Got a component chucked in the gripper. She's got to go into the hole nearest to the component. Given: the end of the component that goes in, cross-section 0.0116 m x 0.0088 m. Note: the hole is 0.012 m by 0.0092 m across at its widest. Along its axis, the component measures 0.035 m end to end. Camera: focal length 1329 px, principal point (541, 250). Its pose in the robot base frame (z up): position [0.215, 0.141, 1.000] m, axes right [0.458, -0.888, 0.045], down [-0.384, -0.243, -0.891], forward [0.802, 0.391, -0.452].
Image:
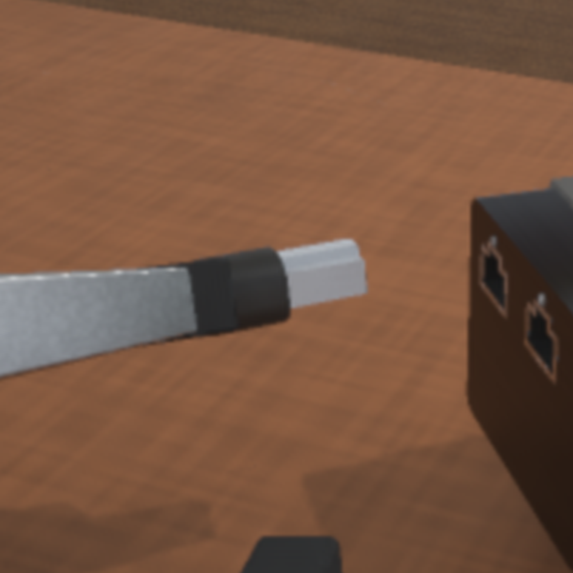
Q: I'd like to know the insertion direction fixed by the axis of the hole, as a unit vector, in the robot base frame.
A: [0.76, -0.65, 0.00]

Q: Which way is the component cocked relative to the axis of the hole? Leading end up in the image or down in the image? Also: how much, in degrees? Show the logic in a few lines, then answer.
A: Leading end at (357, 268)
20 mm back along its center line: (254, 288)
If it were straight, that would be at (252, 283)
The difference has a component of 4.7 px down in the image
At about 5.38 px/mm, that's 4.7 / 5.38 = 0.9 mm
Its rear end leans asin(0.9 / 20) = 3° that way, so its leading end points up in the image
So: Up, 3°

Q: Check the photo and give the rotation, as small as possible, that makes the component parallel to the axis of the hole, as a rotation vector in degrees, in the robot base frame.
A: [1, 1, -2]

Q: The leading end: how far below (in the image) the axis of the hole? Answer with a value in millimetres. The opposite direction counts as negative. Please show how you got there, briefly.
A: Leading end at (357, 268), hole at (493, 280)
Gap along the axis ≈ 24.8 mm
Pushed straight in, it lands at (479, 251)
Its miss has a component of 30.4 px up in the image
Scale that way ≈ 5.1 px/mm
Offset = 30.4 / 5.1 = 6.0 mm
So: -6.0

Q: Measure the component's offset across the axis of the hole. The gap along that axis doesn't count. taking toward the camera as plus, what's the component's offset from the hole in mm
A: -6.0 mm

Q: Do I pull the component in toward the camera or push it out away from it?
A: Pull it in toward the camera, 6.0 mm.

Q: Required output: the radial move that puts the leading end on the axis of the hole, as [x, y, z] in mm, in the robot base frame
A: [-5.3, -6.2, -2.2]

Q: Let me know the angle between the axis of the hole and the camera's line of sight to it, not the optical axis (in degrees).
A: 71°

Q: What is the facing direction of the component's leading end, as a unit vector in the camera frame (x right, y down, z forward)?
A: [0.91, -0.18, 0.37]
